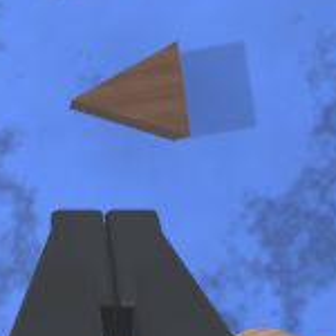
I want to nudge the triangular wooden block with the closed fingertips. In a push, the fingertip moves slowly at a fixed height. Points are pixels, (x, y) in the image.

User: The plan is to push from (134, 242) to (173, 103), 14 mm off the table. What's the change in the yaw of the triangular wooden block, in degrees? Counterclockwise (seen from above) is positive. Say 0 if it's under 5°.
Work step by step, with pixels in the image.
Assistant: In the image, it goes mostly up.
The center of mass is at (140, 97).
The push's line passes right of the center of mass.
Pushing up, right of the center of mass, turns it counterclockwise.
Answer: 39
